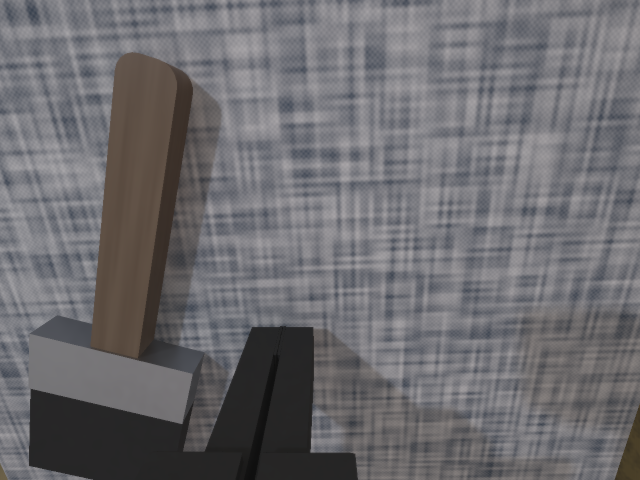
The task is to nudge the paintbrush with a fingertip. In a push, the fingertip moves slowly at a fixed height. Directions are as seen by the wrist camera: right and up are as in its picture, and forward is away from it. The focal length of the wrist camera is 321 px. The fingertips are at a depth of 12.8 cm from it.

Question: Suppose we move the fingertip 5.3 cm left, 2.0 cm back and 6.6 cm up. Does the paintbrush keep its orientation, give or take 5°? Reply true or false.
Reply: false

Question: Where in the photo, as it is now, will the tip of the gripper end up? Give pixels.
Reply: [117, 170]
